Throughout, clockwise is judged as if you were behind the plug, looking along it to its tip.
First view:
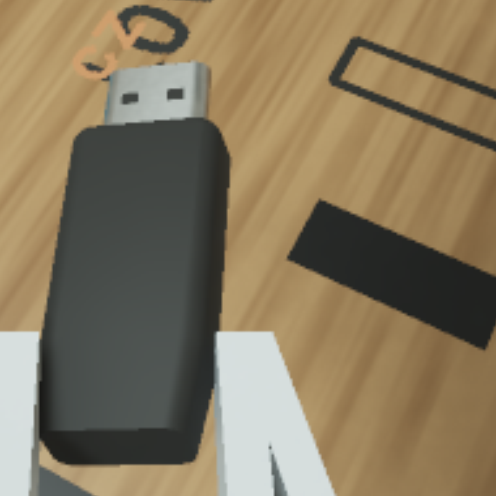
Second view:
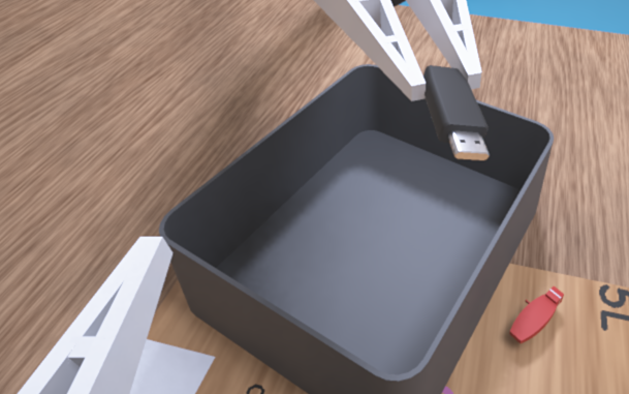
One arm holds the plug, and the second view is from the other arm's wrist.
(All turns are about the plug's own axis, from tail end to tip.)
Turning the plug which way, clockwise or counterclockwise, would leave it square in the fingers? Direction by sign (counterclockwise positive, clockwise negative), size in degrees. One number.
-16

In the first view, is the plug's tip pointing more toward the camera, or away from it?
away

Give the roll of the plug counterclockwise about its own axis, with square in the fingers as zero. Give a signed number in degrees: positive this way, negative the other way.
16
